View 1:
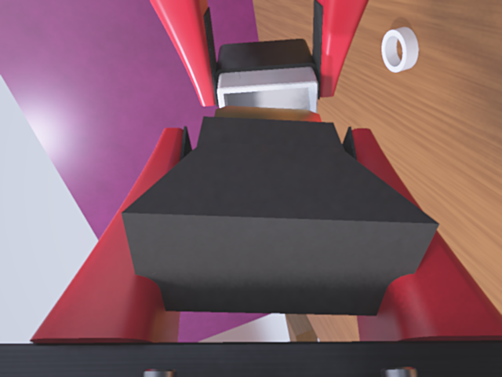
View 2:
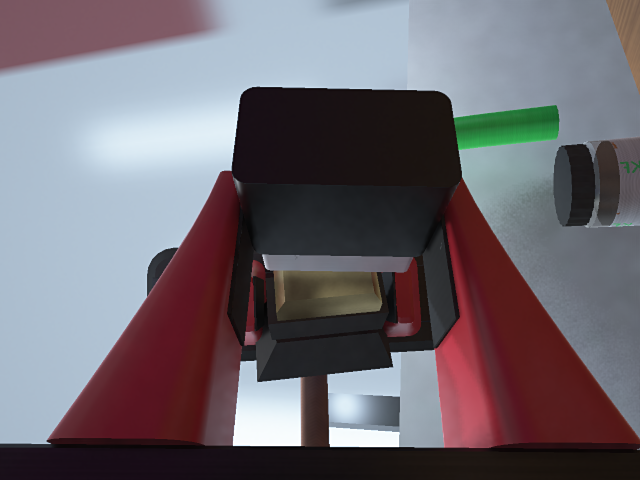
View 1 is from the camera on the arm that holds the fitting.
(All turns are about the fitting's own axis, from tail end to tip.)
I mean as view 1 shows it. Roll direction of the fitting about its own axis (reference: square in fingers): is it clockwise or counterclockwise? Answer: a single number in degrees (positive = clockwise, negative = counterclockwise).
2.7
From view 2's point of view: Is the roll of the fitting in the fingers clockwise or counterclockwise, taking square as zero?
Counterclockwise
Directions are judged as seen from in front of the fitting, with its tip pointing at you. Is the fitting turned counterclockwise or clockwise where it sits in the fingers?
Counterclockwise
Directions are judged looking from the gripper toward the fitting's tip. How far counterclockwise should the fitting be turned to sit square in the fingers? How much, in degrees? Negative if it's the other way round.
2.7
